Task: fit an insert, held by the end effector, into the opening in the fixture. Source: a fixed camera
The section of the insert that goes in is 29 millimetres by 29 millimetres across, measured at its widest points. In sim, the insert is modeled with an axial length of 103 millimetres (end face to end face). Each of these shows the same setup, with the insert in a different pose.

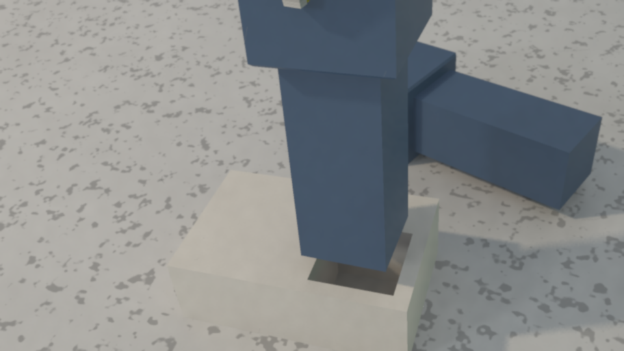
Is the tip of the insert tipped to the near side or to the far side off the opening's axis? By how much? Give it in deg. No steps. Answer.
Near side, 3°
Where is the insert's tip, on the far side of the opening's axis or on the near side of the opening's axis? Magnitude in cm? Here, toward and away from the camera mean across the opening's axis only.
Far side, 0.23 cm
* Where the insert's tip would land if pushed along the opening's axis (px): (357, 251)
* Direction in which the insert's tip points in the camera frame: [0.08, 0.81, 0.58]

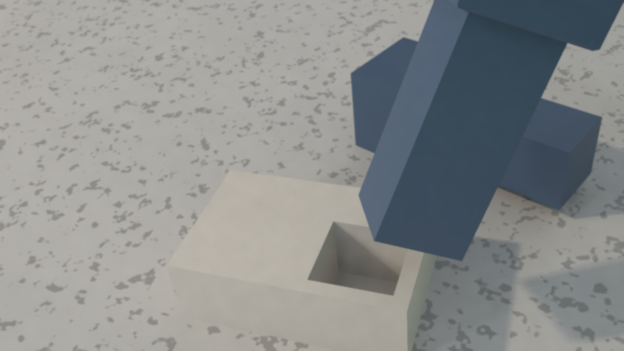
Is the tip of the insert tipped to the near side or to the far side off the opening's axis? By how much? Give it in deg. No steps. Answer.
Near side, 16°
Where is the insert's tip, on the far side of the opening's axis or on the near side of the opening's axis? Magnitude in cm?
Near side, 0.54 cm
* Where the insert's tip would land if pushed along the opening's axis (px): (408, 266)
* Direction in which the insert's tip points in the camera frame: [-0.31, 0.87, 0.40]

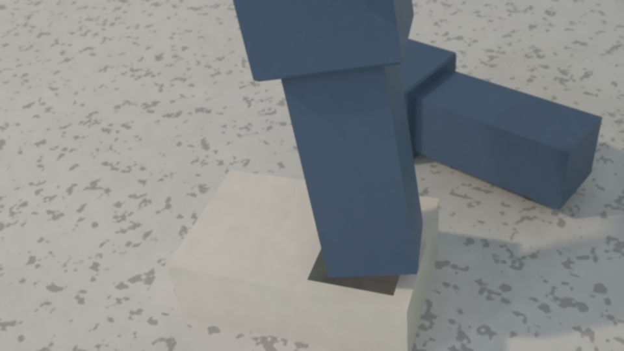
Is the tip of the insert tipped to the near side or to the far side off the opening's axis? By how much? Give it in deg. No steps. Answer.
Near side, 10°
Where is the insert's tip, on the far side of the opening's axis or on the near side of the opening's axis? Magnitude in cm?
Near side, 0.18 cm
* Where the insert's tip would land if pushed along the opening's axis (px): (377, 259)
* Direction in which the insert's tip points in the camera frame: [0.20, 0.87, 0.46]

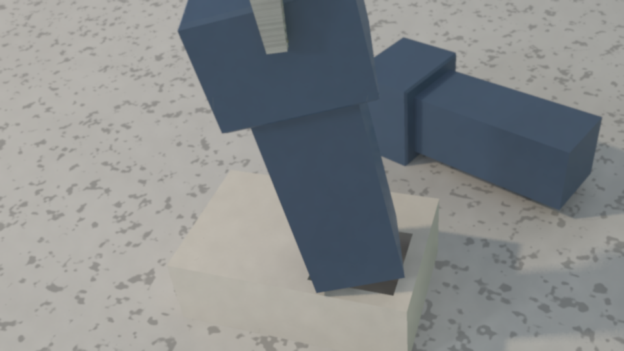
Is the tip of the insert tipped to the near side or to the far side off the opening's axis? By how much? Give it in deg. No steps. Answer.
Far side, 1°
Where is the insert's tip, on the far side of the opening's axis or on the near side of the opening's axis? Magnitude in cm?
Near side, 0.30 cm
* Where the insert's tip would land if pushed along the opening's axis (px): (358, 262)
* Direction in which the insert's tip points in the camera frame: [0.26, 0.74, 0.62]

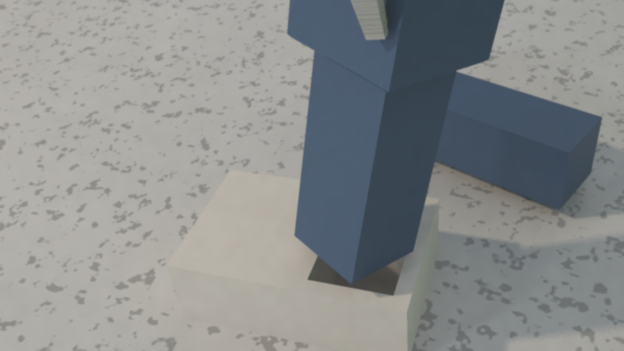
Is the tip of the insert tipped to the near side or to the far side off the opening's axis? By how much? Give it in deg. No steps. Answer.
Near side, 5°
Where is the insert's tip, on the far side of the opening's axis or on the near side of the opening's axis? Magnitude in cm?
Far side, 0.12 cm
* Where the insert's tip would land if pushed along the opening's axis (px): (354, 254)
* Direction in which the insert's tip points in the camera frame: [-0.10, 0.83, 0.55]

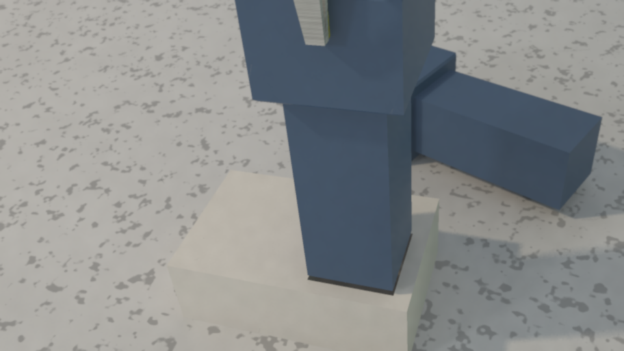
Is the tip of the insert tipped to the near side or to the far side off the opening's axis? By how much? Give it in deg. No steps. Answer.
0°
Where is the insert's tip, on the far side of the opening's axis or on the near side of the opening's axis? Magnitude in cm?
0.00 cm
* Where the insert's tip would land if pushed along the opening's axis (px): (361, 256)
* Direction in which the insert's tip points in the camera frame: [0.10, 0.78, 0.62]
